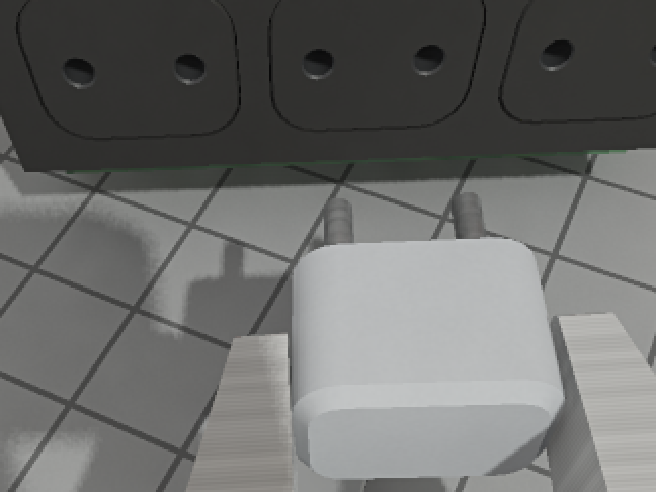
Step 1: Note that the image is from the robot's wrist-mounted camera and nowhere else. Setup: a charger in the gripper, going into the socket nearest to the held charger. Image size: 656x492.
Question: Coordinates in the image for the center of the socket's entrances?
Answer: (373, 62)

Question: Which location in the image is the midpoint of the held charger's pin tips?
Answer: (401, 204)

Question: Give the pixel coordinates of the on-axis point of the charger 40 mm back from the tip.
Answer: (423, 430)

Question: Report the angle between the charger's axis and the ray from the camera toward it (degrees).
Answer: 42°

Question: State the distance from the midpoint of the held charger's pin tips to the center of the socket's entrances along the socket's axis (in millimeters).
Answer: 33.6 mm

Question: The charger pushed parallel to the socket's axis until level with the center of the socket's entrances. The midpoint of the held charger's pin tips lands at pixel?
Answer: (380, 53)

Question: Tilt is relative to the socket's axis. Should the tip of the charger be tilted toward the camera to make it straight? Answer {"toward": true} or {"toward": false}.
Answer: {"toward": true}

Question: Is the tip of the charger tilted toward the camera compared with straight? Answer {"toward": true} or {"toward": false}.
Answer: {"toward": false}

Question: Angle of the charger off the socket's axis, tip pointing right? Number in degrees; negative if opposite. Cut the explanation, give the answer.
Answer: 1

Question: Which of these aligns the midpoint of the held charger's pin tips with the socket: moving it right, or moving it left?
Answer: Left

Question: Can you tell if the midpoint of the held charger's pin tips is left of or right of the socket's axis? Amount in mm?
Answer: Right, 1.4 mm

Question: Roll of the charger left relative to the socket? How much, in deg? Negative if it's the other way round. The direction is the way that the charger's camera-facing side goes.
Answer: 3

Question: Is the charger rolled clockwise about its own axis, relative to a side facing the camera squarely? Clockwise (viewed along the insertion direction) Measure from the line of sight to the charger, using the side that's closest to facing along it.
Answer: Yes

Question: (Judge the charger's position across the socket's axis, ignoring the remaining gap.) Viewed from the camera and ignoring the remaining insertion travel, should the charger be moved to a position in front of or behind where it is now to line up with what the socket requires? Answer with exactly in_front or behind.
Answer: behind

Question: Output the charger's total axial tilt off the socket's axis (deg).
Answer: 5°
